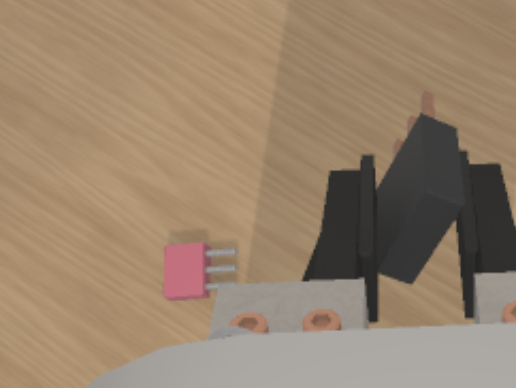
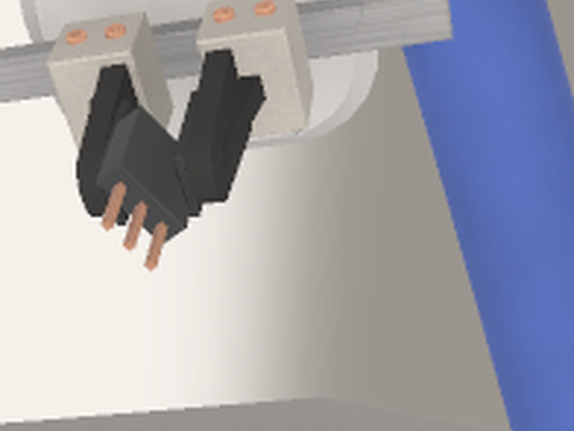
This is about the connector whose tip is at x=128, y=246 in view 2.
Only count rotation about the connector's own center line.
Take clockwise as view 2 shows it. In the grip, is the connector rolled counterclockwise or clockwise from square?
counterclockwise
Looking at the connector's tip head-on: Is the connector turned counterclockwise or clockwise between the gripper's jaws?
counterclockwise
